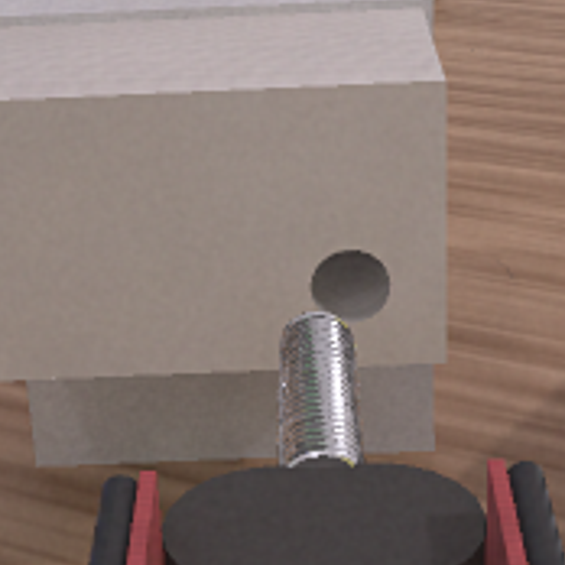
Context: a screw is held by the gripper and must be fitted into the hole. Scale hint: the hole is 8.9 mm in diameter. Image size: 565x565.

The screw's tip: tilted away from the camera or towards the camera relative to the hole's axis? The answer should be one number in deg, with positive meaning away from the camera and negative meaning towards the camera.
-1
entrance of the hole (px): x=350, y=286
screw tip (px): x=316, y=343
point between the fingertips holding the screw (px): x=324, y=542
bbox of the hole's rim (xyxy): [310, 250, 390, 322]
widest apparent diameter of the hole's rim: 80 px
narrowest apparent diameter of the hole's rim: 72 px
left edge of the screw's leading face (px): x=280, y=347
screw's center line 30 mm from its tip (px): x=322, y=498
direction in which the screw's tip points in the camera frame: [0.01, -0.45, 0.89]
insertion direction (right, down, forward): [0.00, -0.43, 0.90]
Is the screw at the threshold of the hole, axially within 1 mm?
no
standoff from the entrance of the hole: 14.0 mm
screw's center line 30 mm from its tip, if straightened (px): x=326, y=493
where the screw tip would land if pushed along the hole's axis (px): x=313, y=289
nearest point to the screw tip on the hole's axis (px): x=356, y=341
